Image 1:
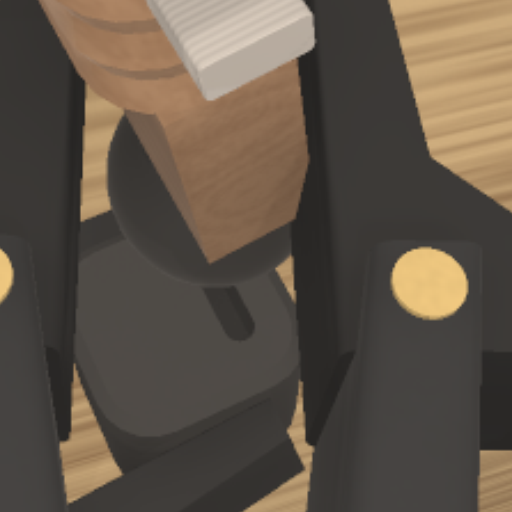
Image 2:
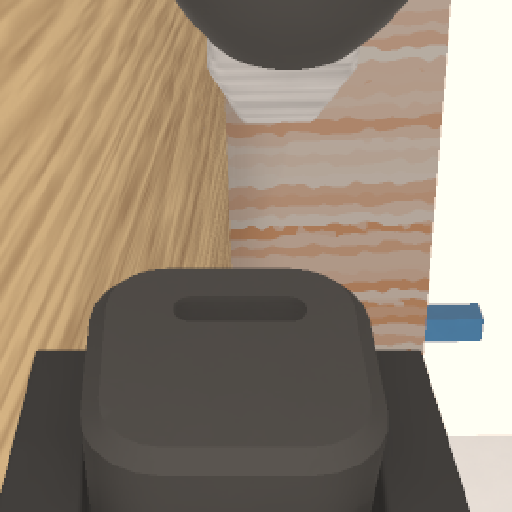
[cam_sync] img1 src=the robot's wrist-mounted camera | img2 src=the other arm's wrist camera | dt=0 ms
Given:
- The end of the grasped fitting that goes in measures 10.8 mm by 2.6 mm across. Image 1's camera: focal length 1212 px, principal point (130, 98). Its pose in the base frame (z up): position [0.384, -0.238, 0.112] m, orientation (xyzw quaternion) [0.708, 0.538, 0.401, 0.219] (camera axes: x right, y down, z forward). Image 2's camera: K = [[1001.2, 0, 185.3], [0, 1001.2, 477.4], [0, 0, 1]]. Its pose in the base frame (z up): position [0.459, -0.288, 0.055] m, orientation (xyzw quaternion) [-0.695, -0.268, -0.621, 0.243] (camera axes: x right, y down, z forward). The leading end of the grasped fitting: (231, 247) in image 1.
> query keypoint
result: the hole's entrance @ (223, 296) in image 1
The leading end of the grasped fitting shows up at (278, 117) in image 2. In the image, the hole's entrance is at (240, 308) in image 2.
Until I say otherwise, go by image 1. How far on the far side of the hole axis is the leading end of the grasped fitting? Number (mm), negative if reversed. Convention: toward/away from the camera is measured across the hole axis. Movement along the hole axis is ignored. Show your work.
Image 1: tip at (231, 247), hole at (223, 296)
Image 2: tip at (278, 117), hole at (240, 308)
Let g be the gap along the axis, d the offset away from image 1's camera, and s the offset to the right in image 1
s ≈ 1.0 mm
In image 1 it looks 5.0 mm out along the axis: 0.38 g + 0.93 d - 0.01 s = 5.0
In image 2 it looks 14.3 mm out along the axis: 0.79 g + 0.23 d + 0.57 s = 14.3
Solving: g = 17.9 mm, d = -1.9 mm
Answer: -1.9
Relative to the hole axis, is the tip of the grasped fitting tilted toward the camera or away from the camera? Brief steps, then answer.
If it were straight, the grasped fitting would be seen about 25° from end-on
It's seen about 23° from end-on
Its tail end leans 25 - 23 = 2° toward the camera, so its tip points away from the camera
Answer: Away
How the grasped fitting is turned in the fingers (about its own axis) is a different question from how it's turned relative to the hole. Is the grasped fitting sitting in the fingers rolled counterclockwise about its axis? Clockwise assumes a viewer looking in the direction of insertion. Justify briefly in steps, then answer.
Across its tip, its midline runs from (225, 250) to (237, 244)
Square in the fingers, that would run from (225, 248) to (238, 247)
So it's rolled about 26° counterclockwise
Answer: Yes
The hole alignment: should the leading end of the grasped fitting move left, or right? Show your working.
Tip at (231, 247), hole at (223, 296)
Gap along the axis ≈ 18.0 mm
Pushed straight in, it lands at (231, 311)
Its miss has a component of 8.1 px right
Scale that way ≈ 8.55 px/mm
Offset = 8.1 / 8.55 = 0.9 mm
Answer: Left
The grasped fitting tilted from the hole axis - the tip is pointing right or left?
Right
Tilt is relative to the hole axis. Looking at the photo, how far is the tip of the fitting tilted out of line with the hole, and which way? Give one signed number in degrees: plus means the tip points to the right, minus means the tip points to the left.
6°
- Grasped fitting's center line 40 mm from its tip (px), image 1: (175, 51)
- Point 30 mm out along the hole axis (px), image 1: (221, 177)
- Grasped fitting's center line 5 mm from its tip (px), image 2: (282, 55)
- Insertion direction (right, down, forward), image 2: [0.00, 0.67, 0.74]
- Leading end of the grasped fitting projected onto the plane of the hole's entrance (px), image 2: (264, 308)
